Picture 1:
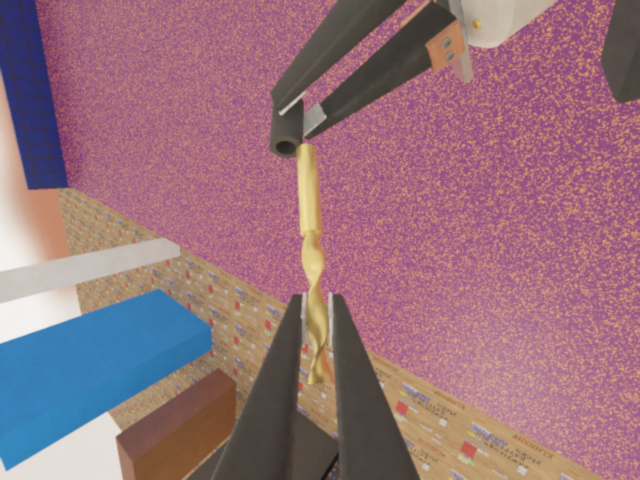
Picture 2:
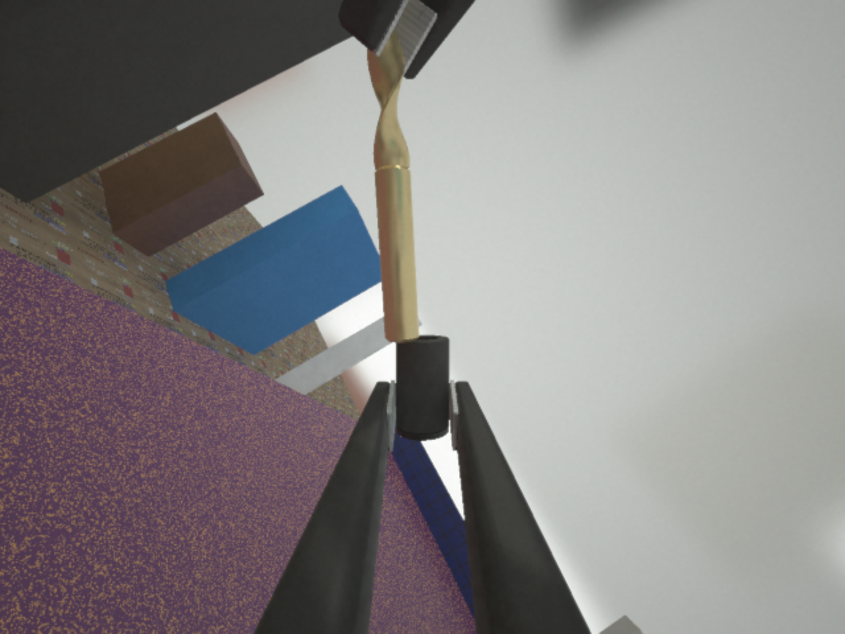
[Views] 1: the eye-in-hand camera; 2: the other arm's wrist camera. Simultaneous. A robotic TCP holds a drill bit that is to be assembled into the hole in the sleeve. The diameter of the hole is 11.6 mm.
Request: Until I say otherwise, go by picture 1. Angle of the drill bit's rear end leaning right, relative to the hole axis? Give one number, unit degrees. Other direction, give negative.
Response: 4.2

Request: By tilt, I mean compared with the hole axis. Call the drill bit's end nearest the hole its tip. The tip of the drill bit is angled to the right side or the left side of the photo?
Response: It is angled to the left side.

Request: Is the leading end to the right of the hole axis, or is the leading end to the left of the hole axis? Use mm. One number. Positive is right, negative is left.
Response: 12

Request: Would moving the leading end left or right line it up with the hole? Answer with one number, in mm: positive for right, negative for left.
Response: -12
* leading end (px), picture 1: [306, 148]
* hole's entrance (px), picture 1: [285, 147]
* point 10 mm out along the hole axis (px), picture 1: [285, 162]
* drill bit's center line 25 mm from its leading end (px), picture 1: [308, 186]
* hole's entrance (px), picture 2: [422, 337]
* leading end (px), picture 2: [402, 340]
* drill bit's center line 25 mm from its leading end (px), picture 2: [397, 262]
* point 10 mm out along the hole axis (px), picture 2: [422, 309]
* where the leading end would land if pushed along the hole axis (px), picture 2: [402, 341]
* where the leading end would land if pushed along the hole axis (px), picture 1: [306, 148]
